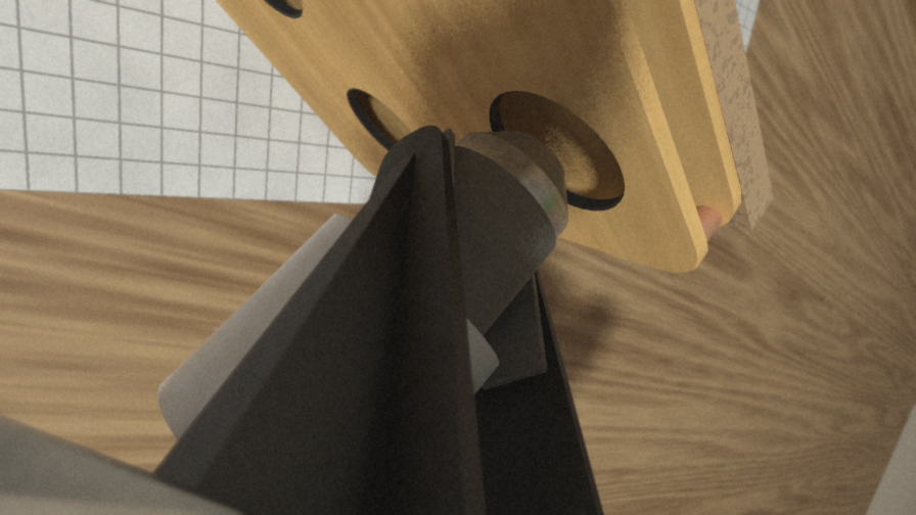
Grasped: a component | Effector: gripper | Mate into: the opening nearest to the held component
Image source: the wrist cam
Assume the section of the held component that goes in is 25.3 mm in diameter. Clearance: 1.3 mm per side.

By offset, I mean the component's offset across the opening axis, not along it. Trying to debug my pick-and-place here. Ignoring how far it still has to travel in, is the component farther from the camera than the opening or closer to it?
Farther
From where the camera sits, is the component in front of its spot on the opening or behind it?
behind
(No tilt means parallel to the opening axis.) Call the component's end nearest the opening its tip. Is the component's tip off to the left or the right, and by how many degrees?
The right, 2°
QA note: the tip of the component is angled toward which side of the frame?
Right
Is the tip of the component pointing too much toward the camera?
No
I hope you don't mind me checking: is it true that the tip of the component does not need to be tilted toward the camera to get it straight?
No
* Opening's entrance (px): (552, 155)
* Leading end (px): (534, 161)
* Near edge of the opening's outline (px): (582, 121)
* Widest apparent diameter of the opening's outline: 157 px
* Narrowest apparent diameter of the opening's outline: 77 px
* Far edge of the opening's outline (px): (531, 180)
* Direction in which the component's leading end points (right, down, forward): [0.65, -0.72, 0.25]
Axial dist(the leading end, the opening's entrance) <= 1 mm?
Yes
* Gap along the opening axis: 0.0009 m
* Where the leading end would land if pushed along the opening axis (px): (536, 158)
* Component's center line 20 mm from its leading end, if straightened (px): (468, 240)
